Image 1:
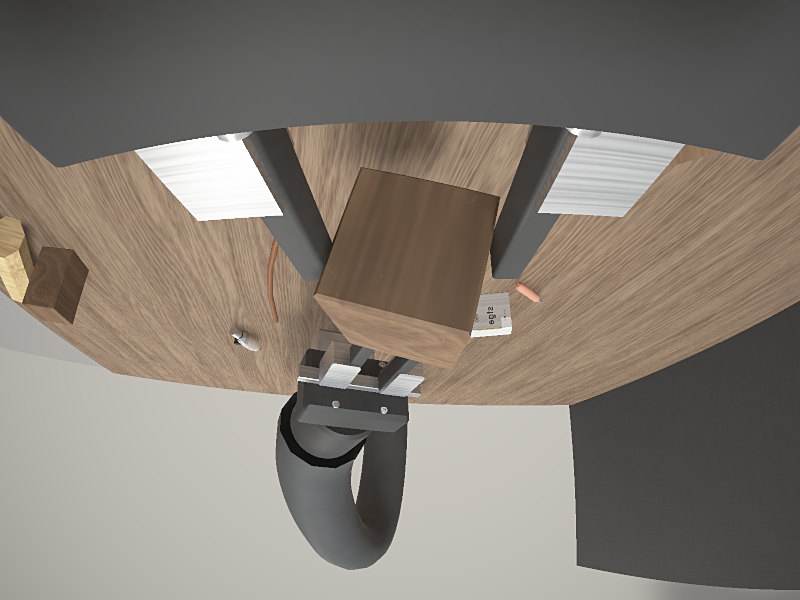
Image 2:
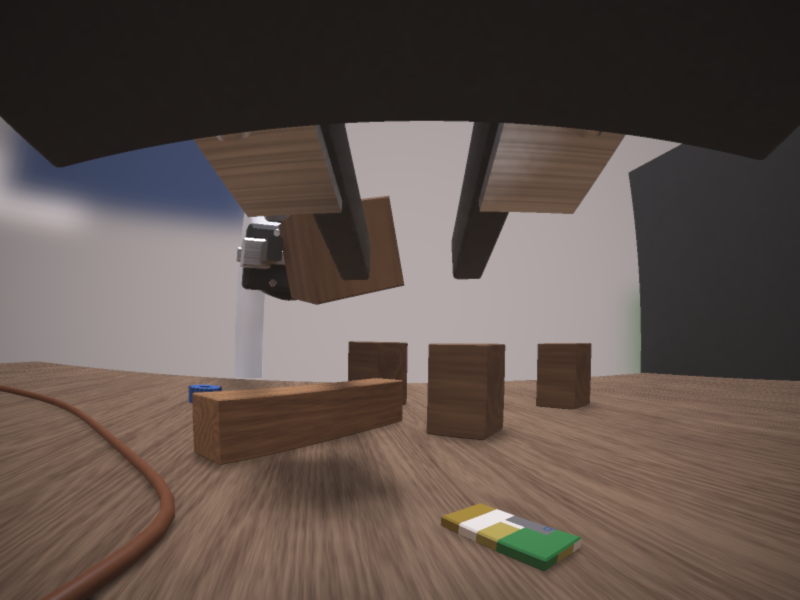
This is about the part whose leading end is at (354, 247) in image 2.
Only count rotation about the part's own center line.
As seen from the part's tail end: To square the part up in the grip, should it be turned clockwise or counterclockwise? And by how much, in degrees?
counterclockwise, 15.3°
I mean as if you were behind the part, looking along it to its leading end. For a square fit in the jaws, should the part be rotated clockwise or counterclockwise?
counterclockwise
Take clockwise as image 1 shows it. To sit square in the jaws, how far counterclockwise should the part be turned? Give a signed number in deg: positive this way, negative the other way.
+15.3
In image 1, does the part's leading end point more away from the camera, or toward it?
away
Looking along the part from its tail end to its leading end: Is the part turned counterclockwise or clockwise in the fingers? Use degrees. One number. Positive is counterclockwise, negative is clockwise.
-15.3
